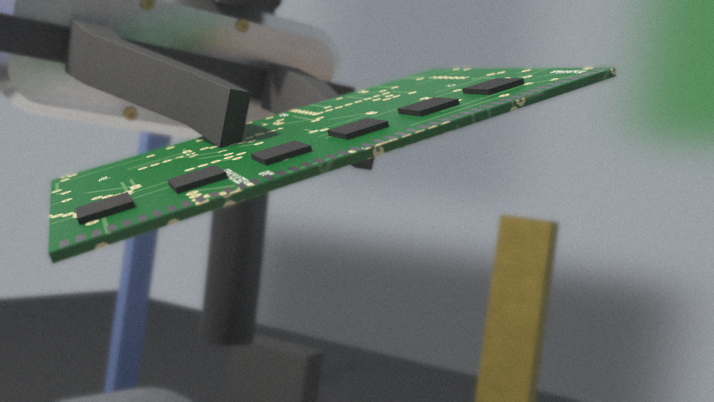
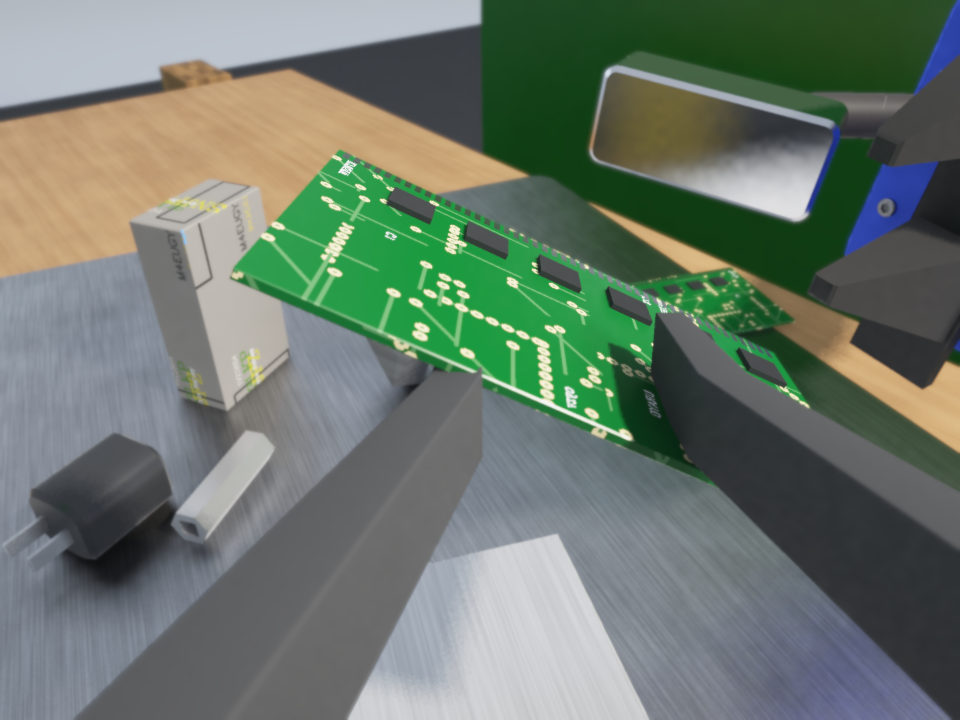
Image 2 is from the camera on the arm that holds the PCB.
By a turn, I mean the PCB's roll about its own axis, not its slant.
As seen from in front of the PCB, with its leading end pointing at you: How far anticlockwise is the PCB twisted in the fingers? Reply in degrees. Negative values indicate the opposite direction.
25
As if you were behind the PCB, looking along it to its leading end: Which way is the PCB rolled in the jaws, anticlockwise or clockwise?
clockwise
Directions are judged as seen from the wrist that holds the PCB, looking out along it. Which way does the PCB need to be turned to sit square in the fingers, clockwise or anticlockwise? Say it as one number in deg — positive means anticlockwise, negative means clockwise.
25
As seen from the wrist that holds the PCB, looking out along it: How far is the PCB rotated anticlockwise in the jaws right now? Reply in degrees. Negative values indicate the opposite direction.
-25
